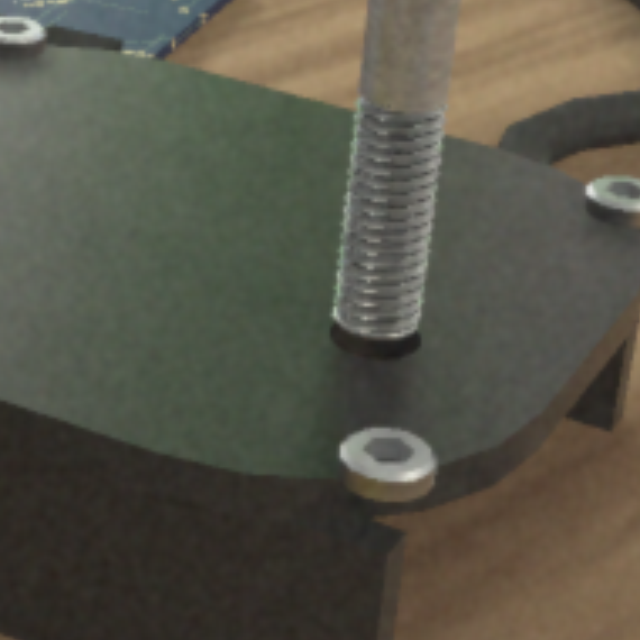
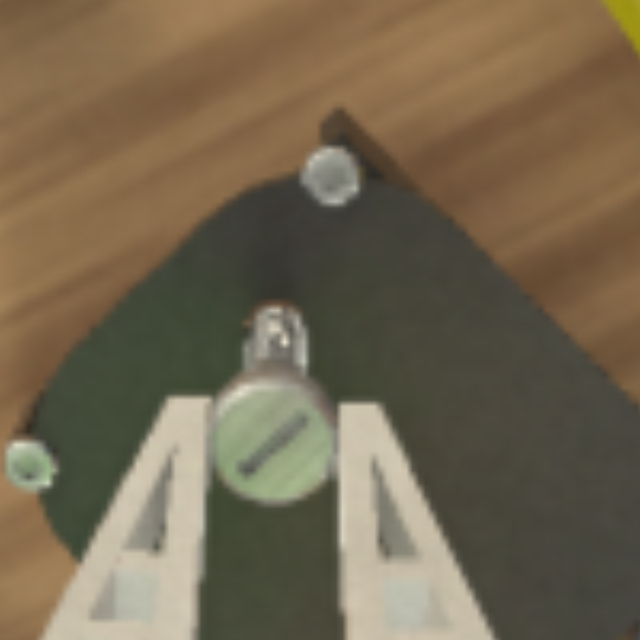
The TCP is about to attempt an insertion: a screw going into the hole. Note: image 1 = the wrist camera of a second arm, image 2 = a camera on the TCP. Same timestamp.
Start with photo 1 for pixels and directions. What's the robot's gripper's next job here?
It's lined up and straight, so slide it straight in.
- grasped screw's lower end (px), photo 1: (375, 320)
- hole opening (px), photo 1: (375, 336)
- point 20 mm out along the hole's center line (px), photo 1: (406, 63)
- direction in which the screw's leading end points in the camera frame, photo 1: [-0.08, 0.89, 0.45]
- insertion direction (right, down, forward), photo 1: [-0.08, 0.89, 0.45]
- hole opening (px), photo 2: (276, 328)
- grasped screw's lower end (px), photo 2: (277, 331)
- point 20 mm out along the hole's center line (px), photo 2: (274, 392)
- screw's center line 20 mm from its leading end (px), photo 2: (274, 396)
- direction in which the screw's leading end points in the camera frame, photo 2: [-0.16, -0.15, 0.98]
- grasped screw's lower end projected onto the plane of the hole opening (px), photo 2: (277, 327)
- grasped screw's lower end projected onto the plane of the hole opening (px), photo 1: (374, 337)
